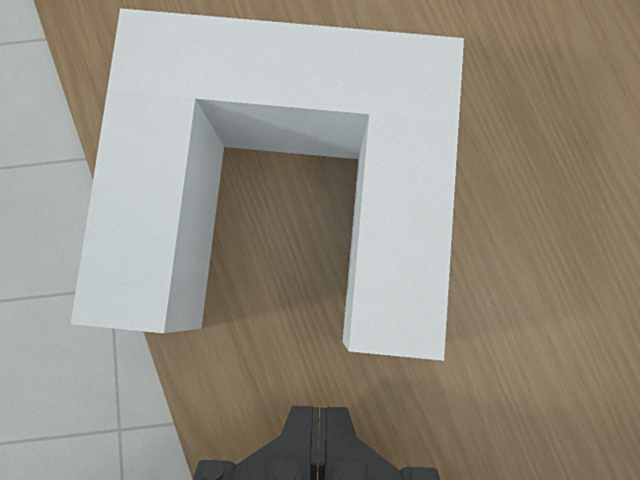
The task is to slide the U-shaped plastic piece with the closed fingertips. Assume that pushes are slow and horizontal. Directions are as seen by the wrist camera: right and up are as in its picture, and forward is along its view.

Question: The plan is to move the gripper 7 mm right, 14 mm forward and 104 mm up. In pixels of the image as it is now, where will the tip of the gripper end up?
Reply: [345, 23]

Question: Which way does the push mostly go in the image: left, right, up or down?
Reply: up

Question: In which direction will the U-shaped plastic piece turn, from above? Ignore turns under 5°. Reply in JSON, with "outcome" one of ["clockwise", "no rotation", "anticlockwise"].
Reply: {"outcome": "anticlockwise"}

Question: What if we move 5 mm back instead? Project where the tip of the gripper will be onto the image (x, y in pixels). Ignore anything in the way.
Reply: [319, 429]
